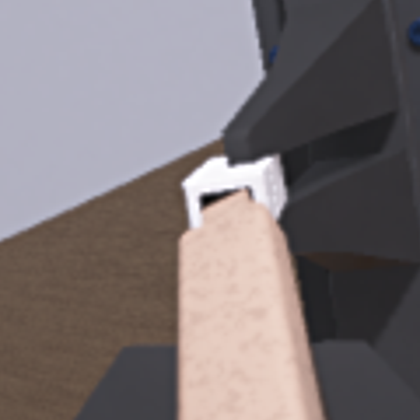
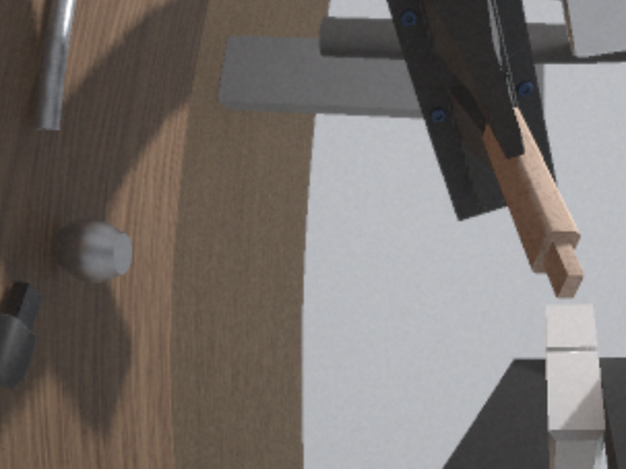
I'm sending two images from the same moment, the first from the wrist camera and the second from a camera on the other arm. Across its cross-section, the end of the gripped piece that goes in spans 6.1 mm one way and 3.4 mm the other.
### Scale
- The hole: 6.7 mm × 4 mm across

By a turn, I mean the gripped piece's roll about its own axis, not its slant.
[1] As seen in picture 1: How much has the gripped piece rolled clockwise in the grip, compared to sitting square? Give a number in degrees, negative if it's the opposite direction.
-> -28
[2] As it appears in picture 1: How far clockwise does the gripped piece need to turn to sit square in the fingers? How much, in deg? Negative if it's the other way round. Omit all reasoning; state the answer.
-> 28
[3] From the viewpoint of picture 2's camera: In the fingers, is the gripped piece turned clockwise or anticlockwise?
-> Clockwise
